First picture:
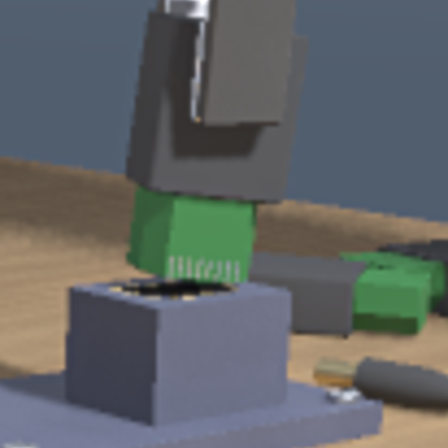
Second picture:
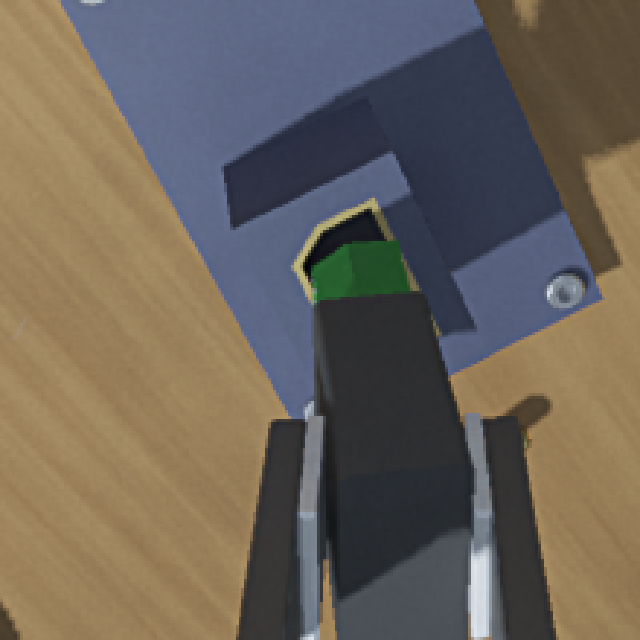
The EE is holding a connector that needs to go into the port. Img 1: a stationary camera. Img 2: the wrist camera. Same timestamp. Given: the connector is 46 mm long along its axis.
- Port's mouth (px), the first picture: x=181, y=289
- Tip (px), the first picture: x=190, y=274
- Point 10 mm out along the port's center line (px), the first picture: x=183, y=235
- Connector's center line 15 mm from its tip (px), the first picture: x=203, y=193
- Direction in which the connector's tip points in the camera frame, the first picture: [-0.16, 0.95, 0.28]
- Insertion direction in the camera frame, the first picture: [-0.06, 0.96, 0.28]
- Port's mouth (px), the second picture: x=362, y=290
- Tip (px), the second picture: x=355, y=309
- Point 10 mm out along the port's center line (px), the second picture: x=374, y=327
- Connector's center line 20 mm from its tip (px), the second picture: x=374, y=407
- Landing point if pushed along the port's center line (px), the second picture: x=351, y=298
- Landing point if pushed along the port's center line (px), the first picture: x=190, y=290
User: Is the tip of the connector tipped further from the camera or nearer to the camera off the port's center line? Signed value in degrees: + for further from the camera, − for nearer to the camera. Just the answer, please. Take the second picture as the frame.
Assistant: -4.8
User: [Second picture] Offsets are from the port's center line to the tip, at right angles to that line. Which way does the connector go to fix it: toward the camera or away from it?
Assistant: Toward the camera, 0.8 mm.
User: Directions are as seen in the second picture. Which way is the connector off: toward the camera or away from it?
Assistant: Away from the camera, 0.8 mm.
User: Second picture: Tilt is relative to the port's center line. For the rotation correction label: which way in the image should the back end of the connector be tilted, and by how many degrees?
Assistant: Right, 3.6°
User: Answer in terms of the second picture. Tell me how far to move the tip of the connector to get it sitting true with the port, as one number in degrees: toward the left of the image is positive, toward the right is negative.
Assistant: 3.6°
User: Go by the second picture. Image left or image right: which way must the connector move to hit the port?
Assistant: Image right
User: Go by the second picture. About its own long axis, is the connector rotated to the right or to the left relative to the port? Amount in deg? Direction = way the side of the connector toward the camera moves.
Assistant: Right, 23.2°
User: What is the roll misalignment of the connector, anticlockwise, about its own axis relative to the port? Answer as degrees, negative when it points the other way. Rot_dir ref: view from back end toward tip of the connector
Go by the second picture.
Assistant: -23.2
